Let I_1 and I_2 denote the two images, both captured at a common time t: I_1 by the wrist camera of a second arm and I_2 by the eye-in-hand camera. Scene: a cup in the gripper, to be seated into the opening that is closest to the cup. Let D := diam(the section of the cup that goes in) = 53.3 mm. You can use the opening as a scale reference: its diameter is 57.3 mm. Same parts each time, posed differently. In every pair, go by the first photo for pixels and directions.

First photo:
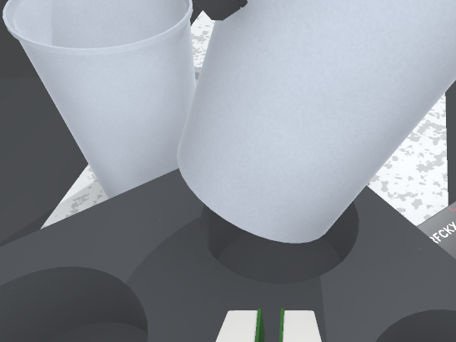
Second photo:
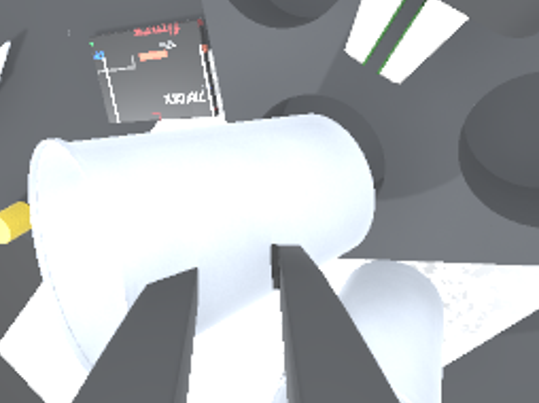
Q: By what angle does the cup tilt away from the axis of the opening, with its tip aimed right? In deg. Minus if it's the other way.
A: -26
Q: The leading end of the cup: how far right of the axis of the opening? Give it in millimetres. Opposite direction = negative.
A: -7.0
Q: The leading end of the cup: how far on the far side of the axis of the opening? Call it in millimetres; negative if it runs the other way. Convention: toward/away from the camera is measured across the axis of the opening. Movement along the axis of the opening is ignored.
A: -2.8

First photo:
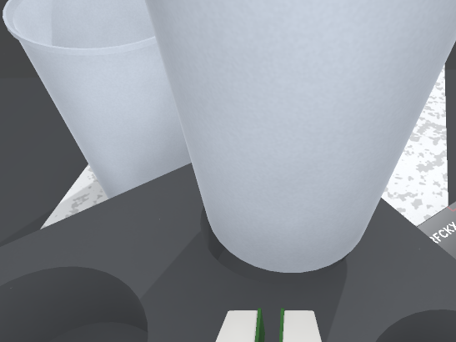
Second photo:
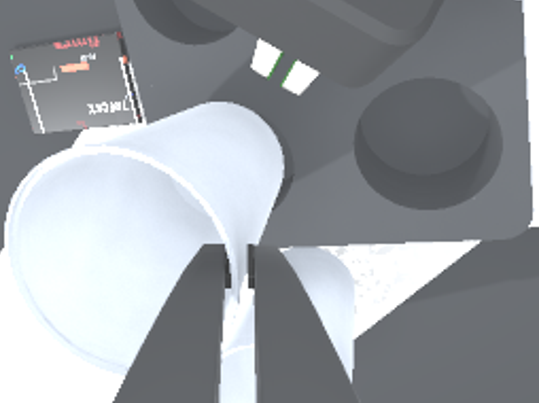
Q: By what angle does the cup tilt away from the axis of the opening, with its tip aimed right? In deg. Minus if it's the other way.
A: -2
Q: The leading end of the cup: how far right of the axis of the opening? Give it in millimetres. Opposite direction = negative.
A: +2.7
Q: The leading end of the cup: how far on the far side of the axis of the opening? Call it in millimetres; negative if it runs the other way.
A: -5.7
